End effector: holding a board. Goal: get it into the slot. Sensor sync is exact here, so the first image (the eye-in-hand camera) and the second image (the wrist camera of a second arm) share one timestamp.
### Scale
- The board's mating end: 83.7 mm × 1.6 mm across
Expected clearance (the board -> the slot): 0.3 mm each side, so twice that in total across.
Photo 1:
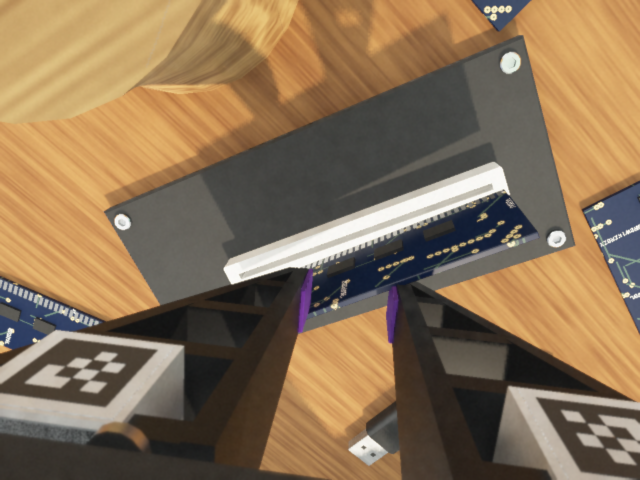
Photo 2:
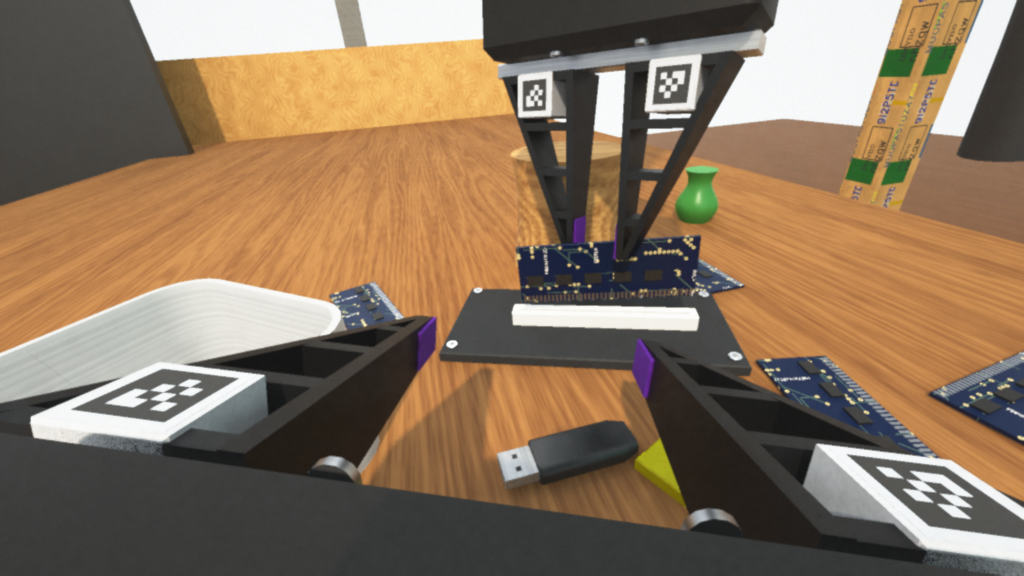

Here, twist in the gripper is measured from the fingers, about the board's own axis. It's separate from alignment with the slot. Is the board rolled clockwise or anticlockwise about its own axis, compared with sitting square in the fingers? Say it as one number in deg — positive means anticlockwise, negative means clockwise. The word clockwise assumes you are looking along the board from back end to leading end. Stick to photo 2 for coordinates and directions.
30
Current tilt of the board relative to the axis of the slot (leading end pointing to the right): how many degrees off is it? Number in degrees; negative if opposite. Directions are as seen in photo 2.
3
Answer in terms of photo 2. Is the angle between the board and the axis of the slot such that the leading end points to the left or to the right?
Right
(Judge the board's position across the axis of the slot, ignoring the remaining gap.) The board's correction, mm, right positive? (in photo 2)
-1.4 mm
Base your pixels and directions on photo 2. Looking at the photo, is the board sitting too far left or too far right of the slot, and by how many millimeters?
Too far right, 1.4 mm
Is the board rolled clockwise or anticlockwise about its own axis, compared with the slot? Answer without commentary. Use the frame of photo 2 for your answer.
Anticlockwise
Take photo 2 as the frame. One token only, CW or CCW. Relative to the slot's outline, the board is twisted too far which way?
CCW
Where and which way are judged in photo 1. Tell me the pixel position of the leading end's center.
(364, 244)
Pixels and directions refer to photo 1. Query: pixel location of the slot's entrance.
(358, 234)
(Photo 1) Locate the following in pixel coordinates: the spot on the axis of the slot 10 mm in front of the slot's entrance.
(358, 246)
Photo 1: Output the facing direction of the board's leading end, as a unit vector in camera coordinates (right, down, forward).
[0.11, -0.40, 0.91]
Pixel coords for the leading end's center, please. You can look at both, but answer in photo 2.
(605, 298)
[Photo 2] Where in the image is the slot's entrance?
(601, 311)
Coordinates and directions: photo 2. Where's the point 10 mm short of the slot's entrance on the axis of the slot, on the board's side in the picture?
(602, 294)
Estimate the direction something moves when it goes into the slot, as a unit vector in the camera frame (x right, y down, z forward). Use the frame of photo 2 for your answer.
[0.07, 0.87, 0.49]
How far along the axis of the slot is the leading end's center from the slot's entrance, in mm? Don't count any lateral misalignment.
7.8 mm
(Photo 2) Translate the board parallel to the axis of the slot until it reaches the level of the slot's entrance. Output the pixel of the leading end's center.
(604, 312)
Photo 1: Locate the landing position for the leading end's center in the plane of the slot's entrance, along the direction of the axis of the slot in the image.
(363, 235)
